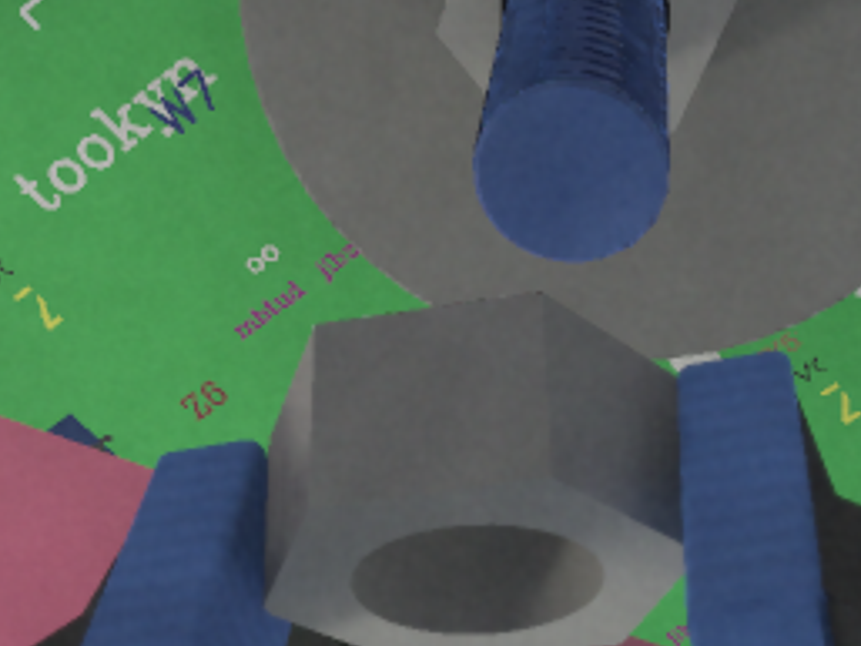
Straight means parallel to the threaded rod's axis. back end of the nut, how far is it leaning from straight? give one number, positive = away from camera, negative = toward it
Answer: +27°
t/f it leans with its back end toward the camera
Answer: false
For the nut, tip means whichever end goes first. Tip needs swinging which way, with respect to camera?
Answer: Away from the camera.
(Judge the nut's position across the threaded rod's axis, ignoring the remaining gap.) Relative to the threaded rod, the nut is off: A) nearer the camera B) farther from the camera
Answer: B
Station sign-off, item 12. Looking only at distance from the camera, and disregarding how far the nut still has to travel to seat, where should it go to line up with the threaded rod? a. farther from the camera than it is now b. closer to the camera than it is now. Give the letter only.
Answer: b
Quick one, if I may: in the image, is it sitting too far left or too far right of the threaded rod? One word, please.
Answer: left
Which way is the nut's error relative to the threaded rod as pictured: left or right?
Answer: Left
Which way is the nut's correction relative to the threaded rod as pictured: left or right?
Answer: Right
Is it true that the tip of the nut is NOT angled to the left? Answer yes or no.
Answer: no
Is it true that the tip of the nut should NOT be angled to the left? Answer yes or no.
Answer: yes
